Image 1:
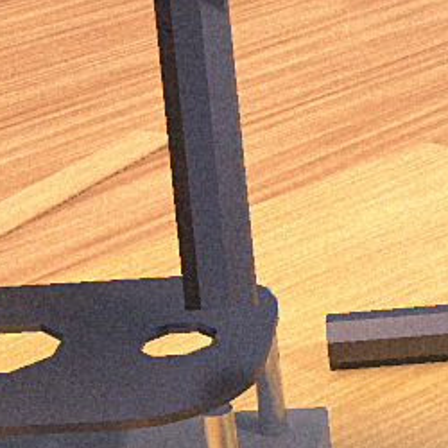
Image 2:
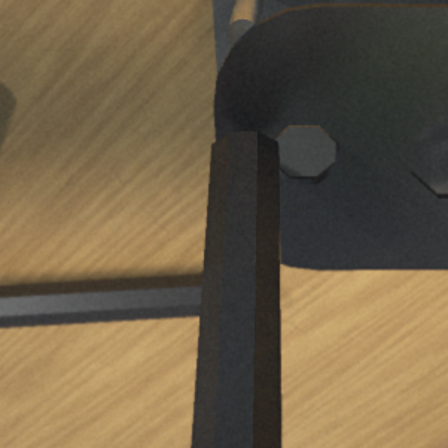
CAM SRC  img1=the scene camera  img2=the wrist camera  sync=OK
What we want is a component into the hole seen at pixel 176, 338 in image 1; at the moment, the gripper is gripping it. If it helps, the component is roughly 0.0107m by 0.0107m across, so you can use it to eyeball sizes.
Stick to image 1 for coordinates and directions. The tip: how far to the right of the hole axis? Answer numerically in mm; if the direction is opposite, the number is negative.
7.8
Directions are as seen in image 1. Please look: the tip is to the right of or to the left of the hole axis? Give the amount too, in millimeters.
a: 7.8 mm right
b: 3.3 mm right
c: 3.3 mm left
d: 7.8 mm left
a
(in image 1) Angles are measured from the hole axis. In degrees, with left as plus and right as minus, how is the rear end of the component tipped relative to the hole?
-2°
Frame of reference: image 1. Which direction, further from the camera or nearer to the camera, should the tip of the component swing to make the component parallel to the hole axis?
Further
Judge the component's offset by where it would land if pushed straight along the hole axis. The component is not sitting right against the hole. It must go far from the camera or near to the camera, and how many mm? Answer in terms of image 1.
Far from the camera, by 8.1 mm.
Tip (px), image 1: [222, 307]
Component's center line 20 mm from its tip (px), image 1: [209, 177]
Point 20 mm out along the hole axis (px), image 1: [158, 221]
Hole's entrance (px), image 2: [303, 155]
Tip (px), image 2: [246, 151]
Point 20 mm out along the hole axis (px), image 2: [303, 231]
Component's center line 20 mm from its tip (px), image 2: [242, 265]
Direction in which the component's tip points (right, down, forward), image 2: [-0.06, -0.77, 0.64]
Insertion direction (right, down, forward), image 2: [-0.04, -0.50, 0.87]
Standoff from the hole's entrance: 7.5 mm
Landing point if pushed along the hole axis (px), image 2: [249, 126]
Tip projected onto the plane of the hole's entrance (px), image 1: [228, 351]
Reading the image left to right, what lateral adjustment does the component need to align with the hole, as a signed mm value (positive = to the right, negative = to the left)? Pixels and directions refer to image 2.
+9.8 mm
